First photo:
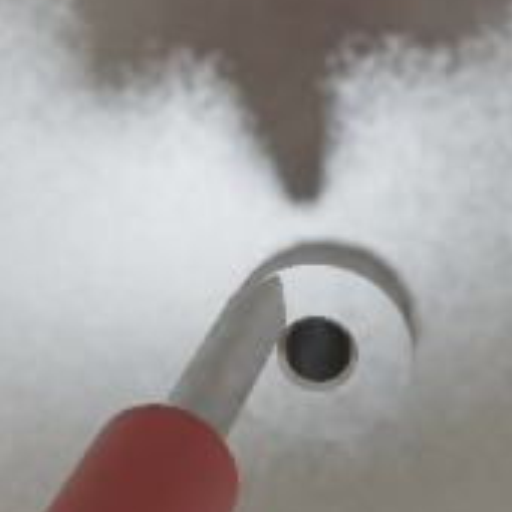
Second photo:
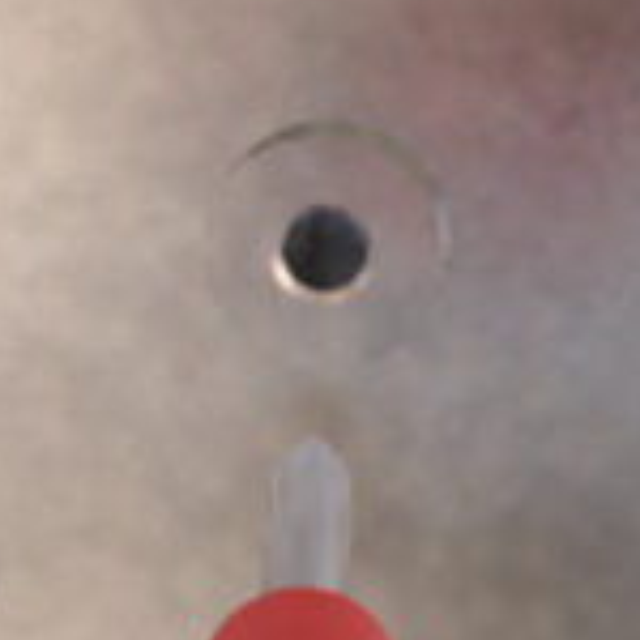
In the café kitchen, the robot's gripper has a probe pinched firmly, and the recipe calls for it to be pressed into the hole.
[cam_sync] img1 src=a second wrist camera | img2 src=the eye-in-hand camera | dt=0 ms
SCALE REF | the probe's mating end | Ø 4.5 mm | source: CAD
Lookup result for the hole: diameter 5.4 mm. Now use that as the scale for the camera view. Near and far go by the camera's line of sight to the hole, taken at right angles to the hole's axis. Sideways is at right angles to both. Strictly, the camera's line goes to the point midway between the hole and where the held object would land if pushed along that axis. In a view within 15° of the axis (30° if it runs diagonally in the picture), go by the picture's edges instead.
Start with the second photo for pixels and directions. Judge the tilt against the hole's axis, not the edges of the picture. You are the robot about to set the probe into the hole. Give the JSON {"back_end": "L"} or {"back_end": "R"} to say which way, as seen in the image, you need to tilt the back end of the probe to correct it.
{"back_end": "L"}

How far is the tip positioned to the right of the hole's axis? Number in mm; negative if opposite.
+4.4

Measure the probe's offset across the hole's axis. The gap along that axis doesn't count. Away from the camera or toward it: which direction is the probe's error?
Away from the camera.

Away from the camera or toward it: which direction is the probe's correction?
Toward the camera.
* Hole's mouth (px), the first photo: [317, 354]
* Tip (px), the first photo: [277, 278]
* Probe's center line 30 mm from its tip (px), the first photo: [166, 470]
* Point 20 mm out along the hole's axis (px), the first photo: [297, 472]
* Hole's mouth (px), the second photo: [322, 254]
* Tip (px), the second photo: [313, 439]
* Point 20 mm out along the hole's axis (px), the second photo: [265, 361]
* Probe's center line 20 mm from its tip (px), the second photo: [305, 581]
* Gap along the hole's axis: 7.1 mm
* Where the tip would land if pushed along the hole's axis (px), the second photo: [331, 398]
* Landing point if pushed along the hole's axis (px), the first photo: [285, 244]

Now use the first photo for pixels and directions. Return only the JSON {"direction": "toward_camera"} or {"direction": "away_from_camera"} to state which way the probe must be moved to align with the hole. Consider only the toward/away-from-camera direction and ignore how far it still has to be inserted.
{"direction": "away_from_camera"}

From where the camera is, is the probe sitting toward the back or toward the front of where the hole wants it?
front

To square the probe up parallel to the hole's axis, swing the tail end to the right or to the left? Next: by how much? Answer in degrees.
Right, 7.3°
